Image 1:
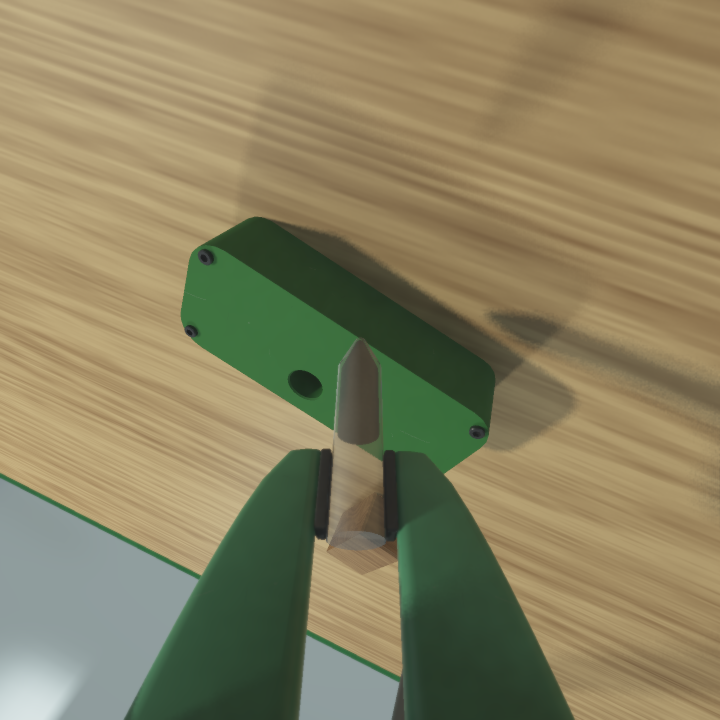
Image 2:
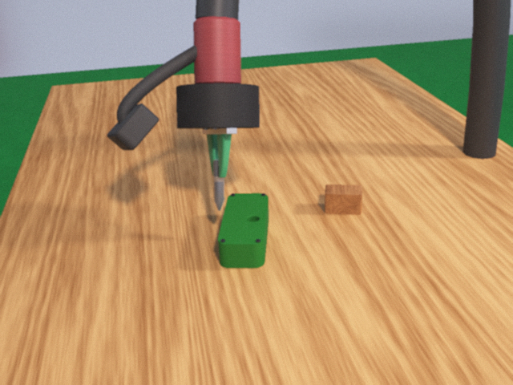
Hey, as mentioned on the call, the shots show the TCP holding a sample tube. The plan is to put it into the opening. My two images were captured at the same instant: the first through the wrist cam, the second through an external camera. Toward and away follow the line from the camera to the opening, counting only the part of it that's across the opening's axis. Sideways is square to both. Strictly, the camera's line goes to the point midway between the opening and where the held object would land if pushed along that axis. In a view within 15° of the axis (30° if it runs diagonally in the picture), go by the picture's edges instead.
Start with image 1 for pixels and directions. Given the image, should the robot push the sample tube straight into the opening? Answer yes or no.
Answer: No. Tilt the sample tube's back end 21° left, pivoting on its tip. Shift the sample tube 6.6 mm left and 35.3 mm to the far side. Then push it straight in.
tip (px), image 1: [360, 341]
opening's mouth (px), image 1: [305, 385]
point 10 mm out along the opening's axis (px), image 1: [292, 404]
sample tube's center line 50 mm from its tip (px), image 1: [356, 525]
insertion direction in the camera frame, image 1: [0.34, -0.58, 0.74]
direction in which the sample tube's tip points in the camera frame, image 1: [0.02, -0.74, 0.67]
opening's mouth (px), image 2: [253, 218]
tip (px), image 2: [219, 210]
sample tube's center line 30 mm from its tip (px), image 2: [218, 181]
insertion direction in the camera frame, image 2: [0.04, 0.90, 0.44]
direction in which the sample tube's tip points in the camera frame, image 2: [0.01, 1.00, 0.10]
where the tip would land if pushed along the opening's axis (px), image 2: [219, 215]
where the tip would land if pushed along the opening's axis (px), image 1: [366, 330]
